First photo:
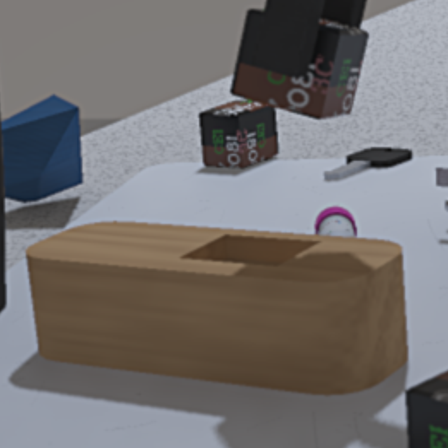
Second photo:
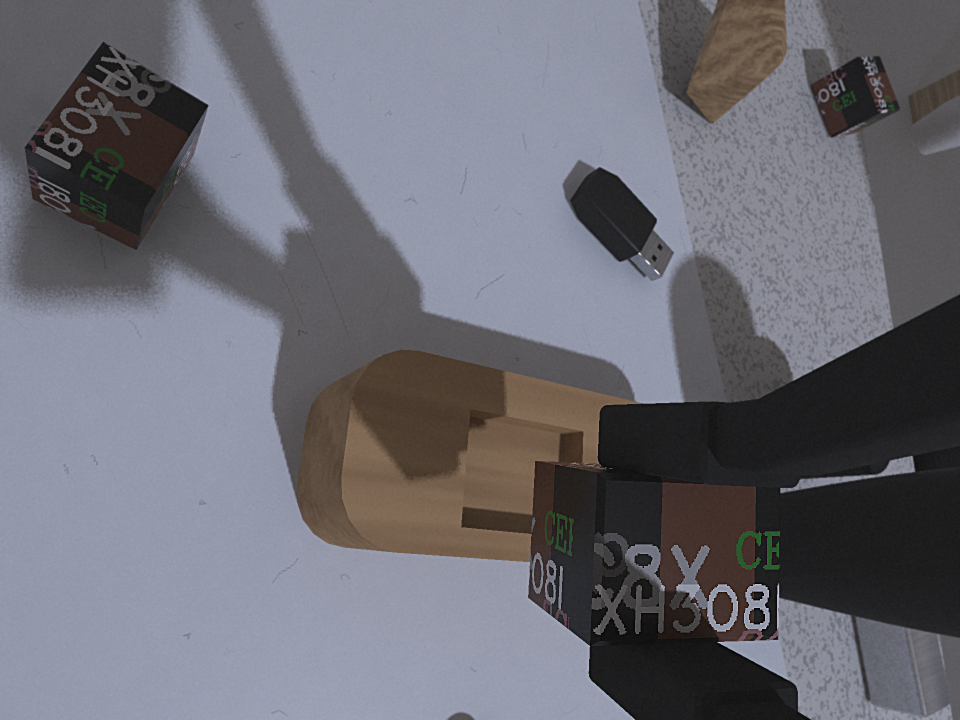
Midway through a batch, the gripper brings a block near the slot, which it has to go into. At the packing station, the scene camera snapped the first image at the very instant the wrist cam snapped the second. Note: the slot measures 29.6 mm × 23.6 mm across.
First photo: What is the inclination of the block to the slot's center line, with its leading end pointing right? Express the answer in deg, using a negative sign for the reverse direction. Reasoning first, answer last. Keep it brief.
Leading end at [290, 106]
10 mm back along its center line: [298, 67]
If it were straight, that would be at [287, 67]
The difference has a component of 11.5 px right
At about 3.94 px/mm, that's 11.5 / 3.94 = 2.9 mm
Its tail end leans asin(2.9 / 10) = 17° that way, so its leading end points left
Final answer: -17
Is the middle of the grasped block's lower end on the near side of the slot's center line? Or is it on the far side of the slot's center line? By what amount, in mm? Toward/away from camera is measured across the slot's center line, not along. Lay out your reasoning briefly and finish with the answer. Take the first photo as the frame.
The first photo: leading end at [290, 106], slot at [250, 249]
The second photo: leading end at [608, 529], slot at [526, 475]
Let g be the gap along the axis, d the offset away from the first photo's camera, and s the offset to the right in the first photo
s ≈ 13.3 mm
In the first photo it looks 35.8 mm out along the axis: 0.96 g + 0.27 d = 35.8
In the second photo it looks 9.4 mm across the axis (down is positive): 0.94 d + 0.33 s = 9.4
Solving: g = 35.8 mm, d = 5.3 mm
Final answer: 5.3 mm to the far side
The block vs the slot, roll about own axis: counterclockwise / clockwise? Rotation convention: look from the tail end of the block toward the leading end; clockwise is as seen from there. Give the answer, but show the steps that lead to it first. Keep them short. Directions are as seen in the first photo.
Across its leading end, its midline runs from [248, 94] to [332, 118]
Matched to the slot, that would run from [250, 94] to [331, 118]
So it's rolled about 5° counterclockwise
Final answer: Counterclockwise
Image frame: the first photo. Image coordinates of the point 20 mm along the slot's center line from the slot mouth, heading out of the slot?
[243, 175]
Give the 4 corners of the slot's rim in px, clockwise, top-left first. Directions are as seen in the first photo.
[177, 258], [225, 234], [321, 241], [276, 266]
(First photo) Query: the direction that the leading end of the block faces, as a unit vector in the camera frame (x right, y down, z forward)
[-0.21, 0.94, 0.28]
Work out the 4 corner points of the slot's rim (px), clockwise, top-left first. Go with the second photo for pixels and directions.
[470, 409], [583, 431], [580, 538], [461, 527]
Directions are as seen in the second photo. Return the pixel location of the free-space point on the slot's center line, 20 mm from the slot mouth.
[588, 469]
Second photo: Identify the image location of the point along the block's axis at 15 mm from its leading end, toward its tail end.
[661, 548]
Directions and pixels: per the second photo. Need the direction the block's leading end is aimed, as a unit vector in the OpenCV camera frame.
[-0.27, 0.08, 0.96]
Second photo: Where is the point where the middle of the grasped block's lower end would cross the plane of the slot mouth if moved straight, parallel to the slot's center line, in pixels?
[488, 527]
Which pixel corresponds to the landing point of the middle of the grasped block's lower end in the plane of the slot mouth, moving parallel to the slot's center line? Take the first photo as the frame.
[300, 240]
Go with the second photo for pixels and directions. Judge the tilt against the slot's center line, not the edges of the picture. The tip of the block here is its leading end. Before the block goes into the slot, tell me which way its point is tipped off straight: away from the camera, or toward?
Away
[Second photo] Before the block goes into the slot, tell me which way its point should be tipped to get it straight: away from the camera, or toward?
Toward
